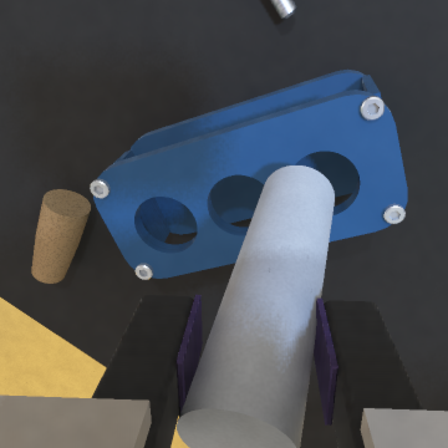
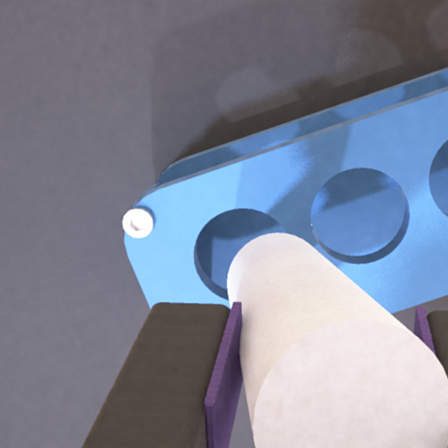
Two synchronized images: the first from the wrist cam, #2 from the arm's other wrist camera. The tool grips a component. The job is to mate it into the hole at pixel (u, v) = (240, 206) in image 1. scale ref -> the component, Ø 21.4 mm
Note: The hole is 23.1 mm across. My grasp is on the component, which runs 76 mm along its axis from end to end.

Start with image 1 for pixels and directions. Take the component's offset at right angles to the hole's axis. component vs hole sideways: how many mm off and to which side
17 mm, right
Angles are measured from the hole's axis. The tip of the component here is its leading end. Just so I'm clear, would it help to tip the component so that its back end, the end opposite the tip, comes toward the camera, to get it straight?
Yes
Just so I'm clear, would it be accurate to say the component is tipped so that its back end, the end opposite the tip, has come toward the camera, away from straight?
No
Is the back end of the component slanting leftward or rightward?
It slants leftward.
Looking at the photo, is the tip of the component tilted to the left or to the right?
To the right.
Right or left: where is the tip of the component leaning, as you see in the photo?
right
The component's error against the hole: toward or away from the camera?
Toward
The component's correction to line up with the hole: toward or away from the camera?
Away
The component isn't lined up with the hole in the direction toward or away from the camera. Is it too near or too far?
Too near
